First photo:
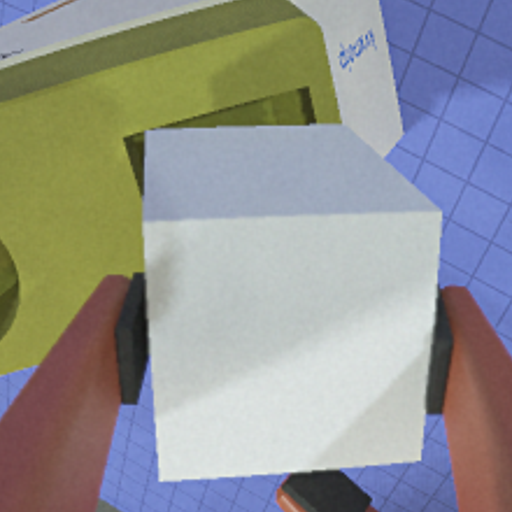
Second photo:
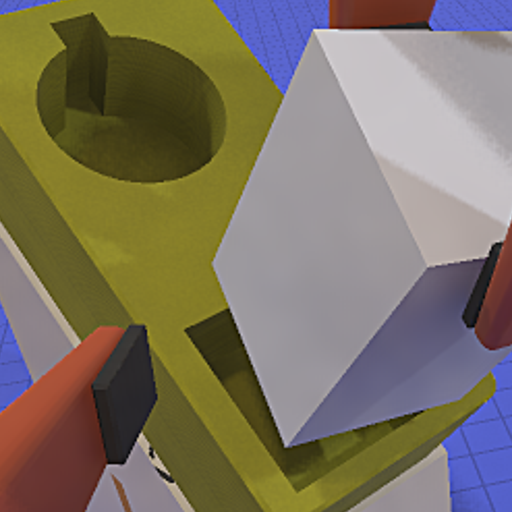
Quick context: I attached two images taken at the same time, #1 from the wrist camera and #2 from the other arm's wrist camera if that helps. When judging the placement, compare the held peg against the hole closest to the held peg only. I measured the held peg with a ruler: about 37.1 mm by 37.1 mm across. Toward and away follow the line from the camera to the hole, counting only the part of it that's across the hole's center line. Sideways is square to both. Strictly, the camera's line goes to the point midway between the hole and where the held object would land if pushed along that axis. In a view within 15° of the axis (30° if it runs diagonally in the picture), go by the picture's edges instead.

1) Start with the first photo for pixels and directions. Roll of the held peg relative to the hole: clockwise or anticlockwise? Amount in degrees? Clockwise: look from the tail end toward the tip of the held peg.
clockwise, 14.0 deg
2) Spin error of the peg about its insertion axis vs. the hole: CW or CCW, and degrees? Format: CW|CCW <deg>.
CW 14.0
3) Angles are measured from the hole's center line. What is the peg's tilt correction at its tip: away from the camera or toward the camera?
The tip needs 5.5° toward the camera.
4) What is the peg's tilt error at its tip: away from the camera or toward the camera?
The tip is off by 5.5° away from the camera.
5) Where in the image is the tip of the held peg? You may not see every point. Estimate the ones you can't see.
(247, 222)
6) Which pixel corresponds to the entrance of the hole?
(238, 196)
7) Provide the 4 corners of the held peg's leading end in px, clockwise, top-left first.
(145, 130), (345, 124), (339, 306), (154, 316)
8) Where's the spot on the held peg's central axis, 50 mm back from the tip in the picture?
(287, 331)
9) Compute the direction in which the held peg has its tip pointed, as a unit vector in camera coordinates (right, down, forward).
[-0.14, -0.39, 0.91]
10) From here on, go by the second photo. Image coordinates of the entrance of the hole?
(319, 365)
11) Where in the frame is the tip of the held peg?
(339, 333)
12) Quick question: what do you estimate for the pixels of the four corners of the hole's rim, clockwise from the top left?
(183, 329), (339, 253), (445, 397), (296, 493)
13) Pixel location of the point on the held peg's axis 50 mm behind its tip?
(461, 165)
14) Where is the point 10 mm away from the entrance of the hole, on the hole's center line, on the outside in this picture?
(333, 343)
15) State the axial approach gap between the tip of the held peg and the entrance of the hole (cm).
1.39 cm
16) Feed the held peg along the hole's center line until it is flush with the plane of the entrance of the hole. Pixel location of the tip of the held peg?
(320, 364)
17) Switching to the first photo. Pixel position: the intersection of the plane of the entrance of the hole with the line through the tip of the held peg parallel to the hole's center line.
(238, 196)
